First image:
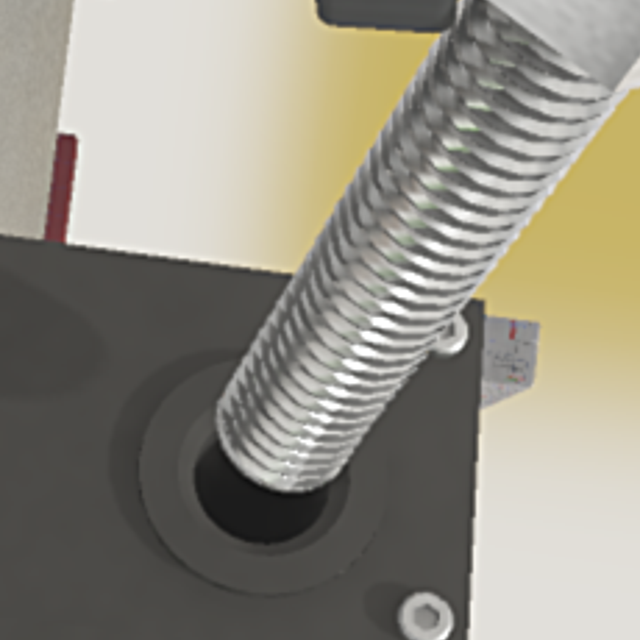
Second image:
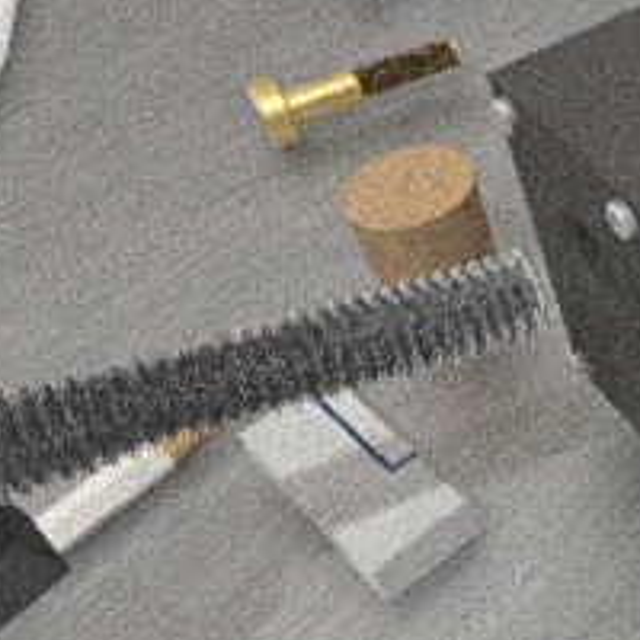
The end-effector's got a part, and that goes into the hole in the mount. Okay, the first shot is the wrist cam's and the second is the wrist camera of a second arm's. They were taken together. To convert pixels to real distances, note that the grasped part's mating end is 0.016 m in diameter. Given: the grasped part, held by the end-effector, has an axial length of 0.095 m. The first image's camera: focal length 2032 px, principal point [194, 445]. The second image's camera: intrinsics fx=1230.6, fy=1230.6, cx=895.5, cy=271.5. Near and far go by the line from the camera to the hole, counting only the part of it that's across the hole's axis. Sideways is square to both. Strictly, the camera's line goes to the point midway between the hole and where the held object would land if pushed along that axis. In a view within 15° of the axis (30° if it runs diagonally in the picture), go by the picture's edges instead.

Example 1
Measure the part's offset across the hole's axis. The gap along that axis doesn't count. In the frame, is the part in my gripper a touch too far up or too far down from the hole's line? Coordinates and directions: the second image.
up

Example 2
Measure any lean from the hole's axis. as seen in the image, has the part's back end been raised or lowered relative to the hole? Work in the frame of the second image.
it's been raised.

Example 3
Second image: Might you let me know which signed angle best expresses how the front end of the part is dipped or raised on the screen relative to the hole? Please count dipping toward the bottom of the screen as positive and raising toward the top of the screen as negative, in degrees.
+13°

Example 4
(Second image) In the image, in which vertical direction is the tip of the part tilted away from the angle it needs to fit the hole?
Down
